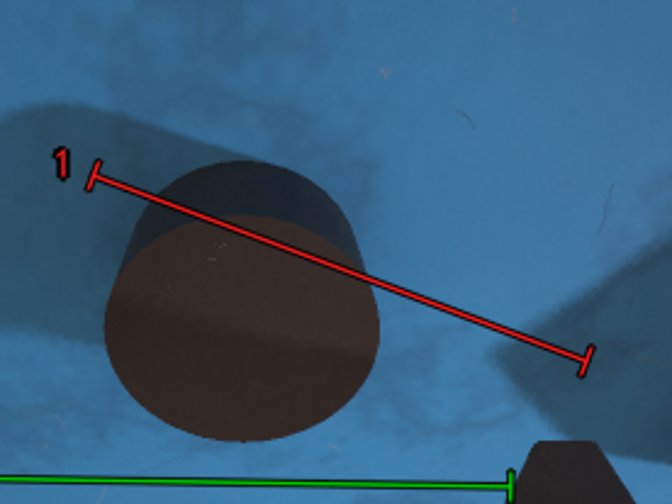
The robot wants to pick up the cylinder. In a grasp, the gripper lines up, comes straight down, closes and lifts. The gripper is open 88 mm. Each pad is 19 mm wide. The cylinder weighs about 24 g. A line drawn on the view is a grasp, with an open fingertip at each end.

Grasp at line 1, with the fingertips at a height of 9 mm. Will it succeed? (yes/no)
yes
